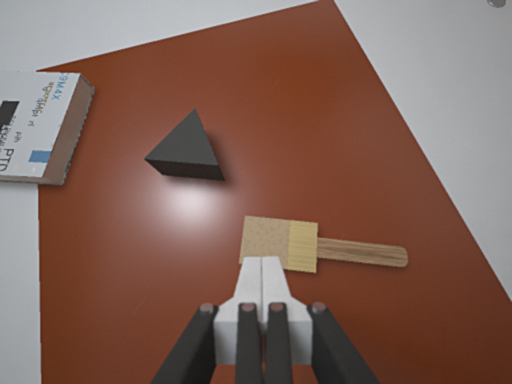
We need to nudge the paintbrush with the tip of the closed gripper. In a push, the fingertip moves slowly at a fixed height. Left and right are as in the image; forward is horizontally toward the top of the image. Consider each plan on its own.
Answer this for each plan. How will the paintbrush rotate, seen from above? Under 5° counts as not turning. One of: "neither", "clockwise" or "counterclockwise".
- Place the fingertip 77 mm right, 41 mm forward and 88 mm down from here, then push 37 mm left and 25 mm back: neither
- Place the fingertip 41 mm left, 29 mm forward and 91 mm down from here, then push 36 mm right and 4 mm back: neither
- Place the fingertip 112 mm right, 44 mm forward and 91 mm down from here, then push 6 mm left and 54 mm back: clockwise
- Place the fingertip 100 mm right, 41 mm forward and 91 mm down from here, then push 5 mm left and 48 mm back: clockwise
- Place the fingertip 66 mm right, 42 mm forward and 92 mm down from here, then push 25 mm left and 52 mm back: clockwise
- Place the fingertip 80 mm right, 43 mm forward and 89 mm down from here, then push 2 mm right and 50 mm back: clockwise
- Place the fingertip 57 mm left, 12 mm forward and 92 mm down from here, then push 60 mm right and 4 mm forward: neither
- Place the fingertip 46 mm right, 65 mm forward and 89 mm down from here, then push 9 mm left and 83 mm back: counterclockwise
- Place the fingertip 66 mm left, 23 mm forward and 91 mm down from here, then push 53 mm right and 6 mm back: neither
